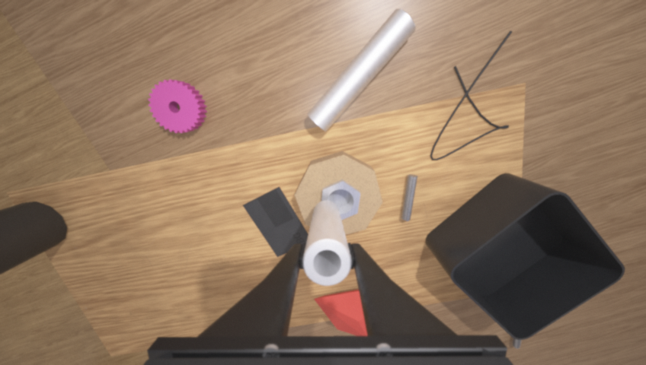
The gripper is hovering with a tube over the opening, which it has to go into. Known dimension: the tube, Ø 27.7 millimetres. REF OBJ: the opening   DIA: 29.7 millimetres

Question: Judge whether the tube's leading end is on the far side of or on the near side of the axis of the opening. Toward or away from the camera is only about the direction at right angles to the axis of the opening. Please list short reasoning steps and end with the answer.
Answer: Tip at (326, 212), opening at (340, 201)
Gap along the axis ≈ 13.5 mm
Pushed straight in, it lands at (326, 208)
Its miss has a component of 5.3 px to the far side
Scale that way ≈ 0.83 px/mm
Offset = 5.3 / 0.83 = 6.4 mm
Answer: Far side
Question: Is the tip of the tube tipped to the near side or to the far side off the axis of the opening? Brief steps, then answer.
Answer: If it were straight, the tube would be seen about 23° from end-on
It's seen about 13° from end-on
Its rear end leans 23 - 13 = 10° to the near side, so its tip points to the far side
Answer: Far side
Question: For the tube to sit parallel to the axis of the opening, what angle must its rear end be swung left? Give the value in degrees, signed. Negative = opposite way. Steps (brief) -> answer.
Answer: Tip at (326, 212)
50 mm back along its center line: (326, 225)
If it were straight, that would be at (326, 235)
The difference has a component of 1.0 px right
At about 1.13 px/mm, that's 1.0 / 1.13 = 0.9 mm
Its rear end leans asin(0.9 / 50) = 1° that way, so its tip points left
Answer: +1
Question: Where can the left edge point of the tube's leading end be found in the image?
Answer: (313, 213)
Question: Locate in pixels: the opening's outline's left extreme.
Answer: (327, 202)
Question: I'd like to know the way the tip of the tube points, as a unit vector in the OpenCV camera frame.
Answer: [-0.01, -0.13, 0.99]
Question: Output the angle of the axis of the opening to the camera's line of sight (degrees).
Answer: 21
